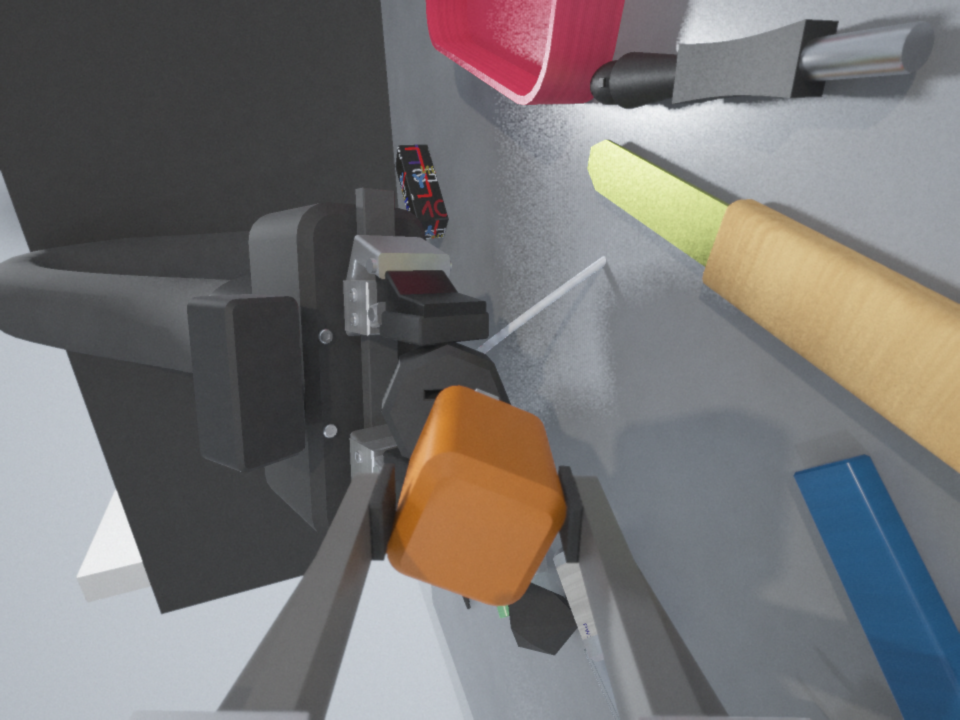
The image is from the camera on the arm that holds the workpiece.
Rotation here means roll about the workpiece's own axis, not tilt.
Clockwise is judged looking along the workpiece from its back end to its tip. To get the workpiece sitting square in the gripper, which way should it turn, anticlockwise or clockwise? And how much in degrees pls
Anticlockwise, 22°
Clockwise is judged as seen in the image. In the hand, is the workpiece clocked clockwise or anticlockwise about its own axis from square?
Clockwise
